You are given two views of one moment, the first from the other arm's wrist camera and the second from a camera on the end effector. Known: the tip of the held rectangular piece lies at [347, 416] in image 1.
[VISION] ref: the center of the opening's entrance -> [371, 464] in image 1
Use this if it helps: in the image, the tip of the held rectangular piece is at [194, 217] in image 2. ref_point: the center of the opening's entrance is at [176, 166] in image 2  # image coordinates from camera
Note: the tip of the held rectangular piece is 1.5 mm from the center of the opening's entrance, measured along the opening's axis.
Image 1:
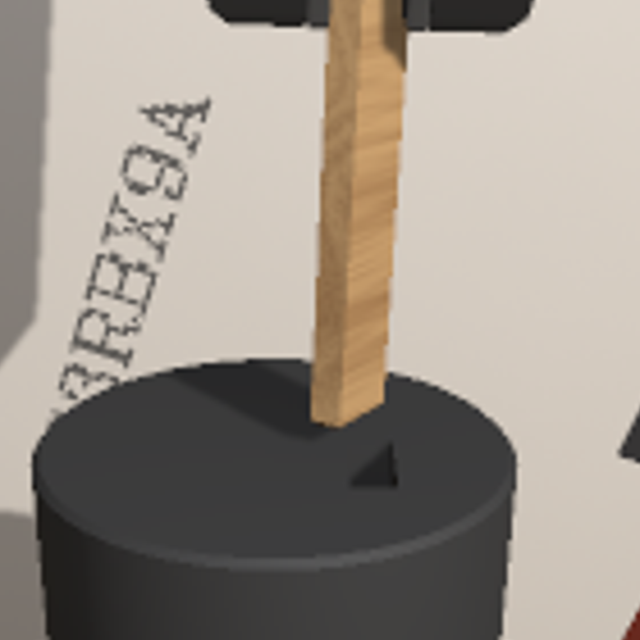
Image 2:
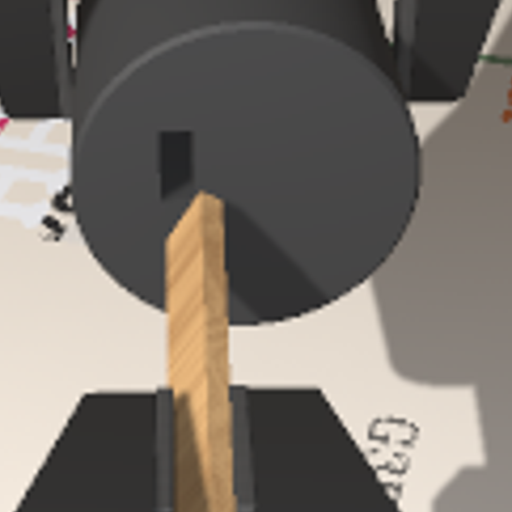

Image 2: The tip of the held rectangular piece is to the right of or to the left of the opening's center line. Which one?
Right

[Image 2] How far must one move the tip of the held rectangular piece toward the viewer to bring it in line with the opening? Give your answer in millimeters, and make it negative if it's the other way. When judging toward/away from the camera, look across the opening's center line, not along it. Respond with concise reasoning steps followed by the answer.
Image 2: tip at [194, 217], opening at [176, 166]
Image 1: tip at [347, 416], opening at [371, 464]
Let g be the gap along the axis, d the offset away from image 2's camera, and s the offset to the right in image 2
s ≈ 1.5 mm
In image 2 it looks 5.4 mm out along the axis: 0.52 g + 0.85 d - 0.01 s = 5.4
In image 1 it looks 3.6 mm out along the axis: 0.9 g + 0.42 d - 0.04 s = 3.6
Solving: g = 1.5 mm, d = 5.4 mm
Answer: 5.4

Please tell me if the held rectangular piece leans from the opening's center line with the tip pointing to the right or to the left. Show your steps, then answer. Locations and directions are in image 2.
Tip at [194, 217]
30 mm back along its center line: [199, 420]
If it were straight, that would be at [208, 401]
The difference has a component of 10.6 px to the left
At about 10.98 px/mm, that's 10.6 / 10.98 = 1.0 mm
Its rear end leans asin(1.0 / 30) = 2° that way, so its tip points to the right
Answer: Right

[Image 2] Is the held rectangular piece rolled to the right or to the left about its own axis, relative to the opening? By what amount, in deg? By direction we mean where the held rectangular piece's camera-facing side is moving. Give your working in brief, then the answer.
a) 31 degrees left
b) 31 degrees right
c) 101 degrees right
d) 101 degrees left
Across its tip, its midline runs from [187, 214] to [201, 220]
Matched to the opening, that would run from [186, 217] to [202, 217]
So it's rolled about 31° to the right
Answer: b

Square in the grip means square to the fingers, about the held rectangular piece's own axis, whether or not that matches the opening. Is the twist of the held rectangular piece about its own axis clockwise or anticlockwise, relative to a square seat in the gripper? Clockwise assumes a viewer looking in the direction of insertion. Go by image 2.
Clockwise

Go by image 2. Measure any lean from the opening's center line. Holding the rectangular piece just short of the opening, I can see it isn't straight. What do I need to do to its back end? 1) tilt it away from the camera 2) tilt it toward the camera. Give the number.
2

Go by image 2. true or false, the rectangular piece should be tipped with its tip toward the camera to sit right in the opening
false
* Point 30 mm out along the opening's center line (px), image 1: [387, 40]
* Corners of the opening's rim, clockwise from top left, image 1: [345, 441], [391, 441], [398, 488], [349, 488]
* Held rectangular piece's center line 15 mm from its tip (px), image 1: [358, 218]
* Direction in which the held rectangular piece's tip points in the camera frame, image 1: [-0.03, 0.87, 0.50]
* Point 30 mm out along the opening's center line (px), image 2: [188, 344]
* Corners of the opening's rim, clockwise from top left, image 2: [157, 131], [192, 130], [194, 199], [161, 200]
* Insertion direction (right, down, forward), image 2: [-0.05, -0.67, 0.74]
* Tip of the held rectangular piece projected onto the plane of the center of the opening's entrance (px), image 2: [193, 209]
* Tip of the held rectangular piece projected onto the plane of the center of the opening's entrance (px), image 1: [346, 434]
